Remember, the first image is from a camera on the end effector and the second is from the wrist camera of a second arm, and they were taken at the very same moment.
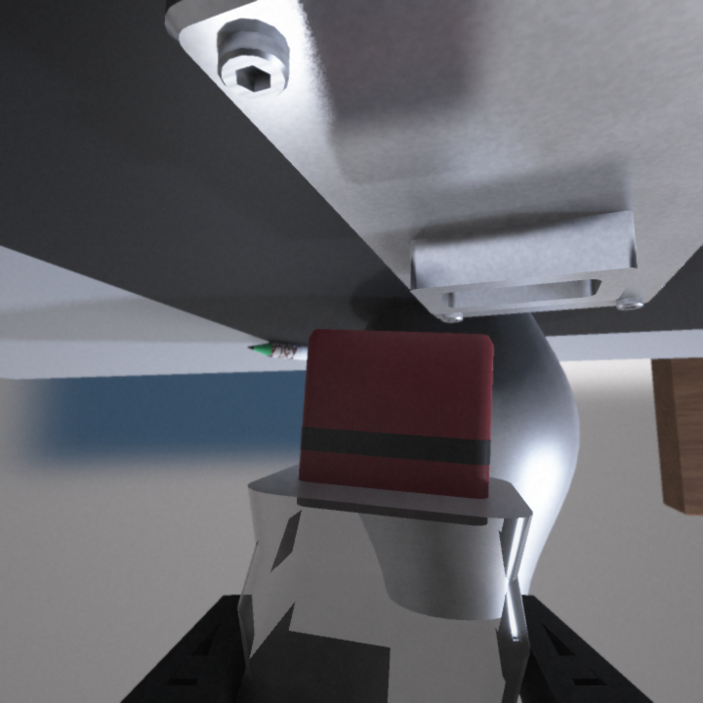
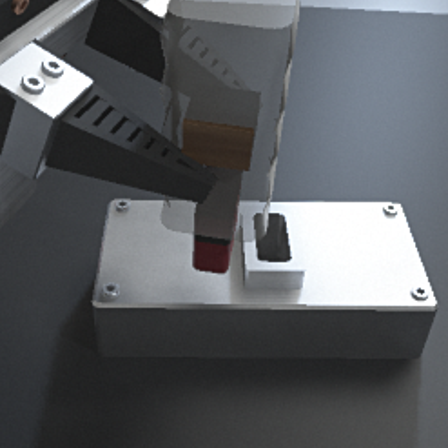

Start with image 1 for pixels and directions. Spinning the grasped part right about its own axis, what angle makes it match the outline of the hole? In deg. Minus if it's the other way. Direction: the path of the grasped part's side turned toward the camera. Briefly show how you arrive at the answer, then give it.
Across its tip, its midline runs from [320, 334] to [486, 340]
Matched to the hole, that would run from [324, 336] to [486, 338]
So it's rolled about 9° right
Answer: -9
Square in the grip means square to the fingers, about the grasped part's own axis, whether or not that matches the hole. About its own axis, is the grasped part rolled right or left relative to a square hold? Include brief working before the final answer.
Across its tip, its midline runs from [320, 334] to [486, 340]
Square in the fingers, that would run from [317, 331] to [483, 342]
So it's rolled about 11° left
Answer: left
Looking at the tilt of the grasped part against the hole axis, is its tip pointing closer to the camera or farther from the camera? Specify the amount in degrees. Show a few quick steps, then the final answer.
Tip at [400, 337]
30 mm back along its center line: [388, 571]
If it were straight, that would be at [404, 575]
The difference has a component of 2.7 px farther from the camera
At about 2.7 px/mm, that's 2.7 / 2.7 = 1.0 mm
Its tail end leans asin(1.0 / 30) = 2° that way, so its tip points closer to the camera
Answer: 2° closer
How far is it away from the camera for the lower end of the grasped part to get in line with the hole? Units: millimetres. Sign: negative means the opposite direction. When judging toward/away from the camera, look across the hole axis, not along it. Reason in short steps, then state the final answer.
Image 1: tip at [400, 337], hole at [517, 295]
Image 2: tip at [215, 244], hole at [271, 236]
Let g be the gap along the axis, d the offset away from image 1's camera, and s the offset to the right in image 1
s ≈ -16.7 mm
In image 1 it looks 4.2 mm out along the axis: 0.97 g + 0.25 d + 0.03 s = 4.2
In image 2 it looks -16.3 mm across the axis (right is positive): 1.0 d - 0.03 s = -16.3
Solving: g = 9.2 mm, d = -16.8 mm
Answer: 16.8
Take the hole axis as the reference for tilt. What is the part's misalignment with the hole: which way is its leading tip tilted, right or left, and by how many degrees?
Right, 4 degrees
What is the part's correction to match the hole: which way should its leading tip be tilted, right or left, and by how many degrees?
Left, 4 degrees
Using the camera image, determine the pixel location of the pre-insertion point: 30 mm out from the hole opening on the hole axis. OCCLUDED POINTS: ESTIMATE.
[526, 486]
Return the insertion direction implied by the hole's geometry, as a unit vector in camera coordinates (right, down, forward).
[0.00, -0.99, 0.14]
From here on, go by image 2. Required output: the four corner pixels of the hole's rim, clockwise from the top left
[252, 213], [284, 213], [292, 262], [257, 261]
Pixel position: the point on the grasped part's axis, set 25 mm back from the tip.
[220, 180]
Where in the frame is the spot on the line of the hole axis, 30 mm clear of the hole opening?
[280, 159]
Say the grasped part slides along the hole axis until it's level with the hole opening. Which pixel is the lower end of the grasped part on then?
[214, 267]
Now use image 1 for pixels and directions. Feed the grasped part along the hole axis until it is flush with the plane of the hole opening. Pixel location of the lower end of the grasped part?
[399, 270]
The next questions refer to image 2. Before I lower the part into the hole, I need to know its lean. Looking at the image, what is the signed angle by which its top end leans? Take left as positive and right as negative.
-2°
